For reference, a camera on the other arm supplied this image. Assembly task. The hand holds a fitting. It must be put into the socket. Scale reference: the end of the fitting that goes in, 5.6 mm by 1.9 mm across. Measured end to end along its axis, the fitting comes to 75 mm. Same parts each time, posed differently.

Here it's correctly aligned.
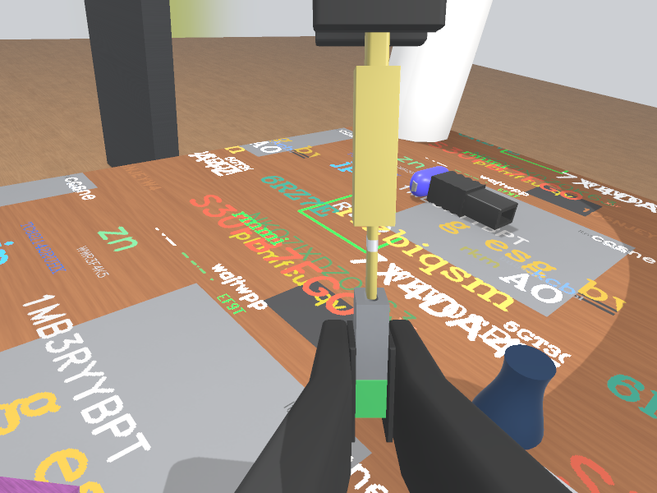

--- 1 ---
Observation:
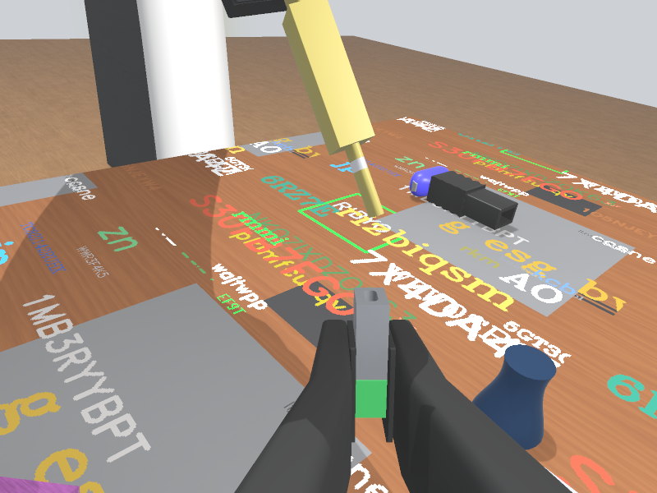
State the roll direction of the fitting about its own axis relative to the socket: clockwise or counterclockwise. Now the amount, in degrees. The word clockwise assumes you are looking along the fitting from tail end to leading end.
16° counterclockwise
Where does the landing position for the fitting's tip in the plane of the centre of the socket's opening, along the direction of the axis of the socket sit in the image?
(374, 287)

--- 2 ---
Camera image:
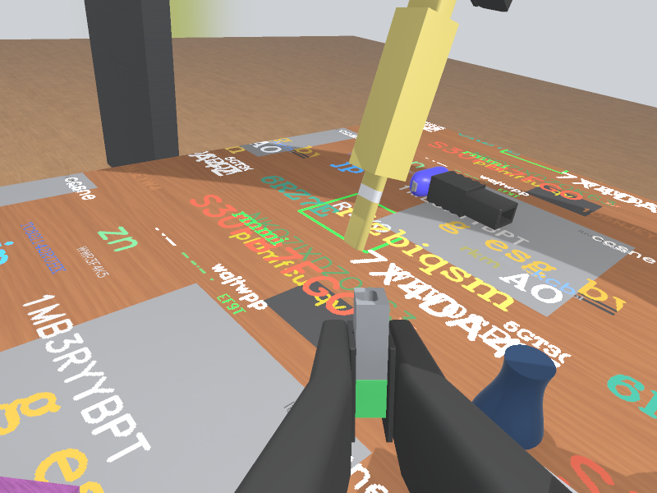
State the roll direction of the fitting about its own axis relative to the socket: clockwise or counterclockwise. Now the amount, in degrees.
32° counterclockwise
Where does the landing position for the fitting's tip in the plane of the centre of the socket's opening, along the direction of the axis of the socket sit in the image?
(352, 295)

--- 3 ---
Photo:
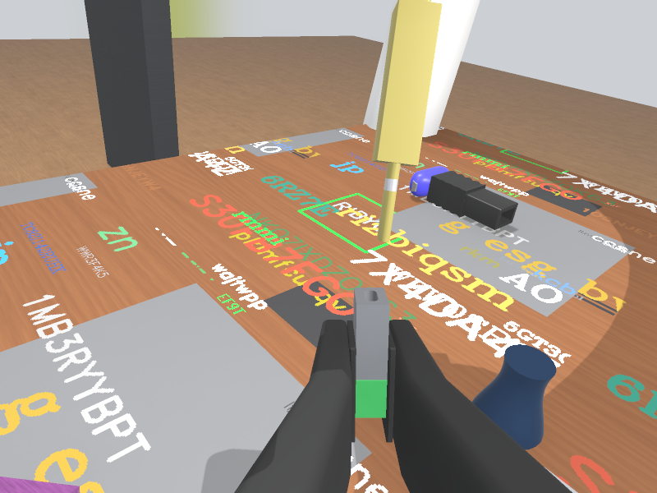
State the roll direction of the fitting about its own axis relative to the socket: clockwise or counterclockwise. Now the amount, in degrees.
1° counterclockwise
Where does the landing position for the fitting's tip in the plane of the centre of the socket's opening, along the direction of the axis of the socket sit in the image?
(381, 295)
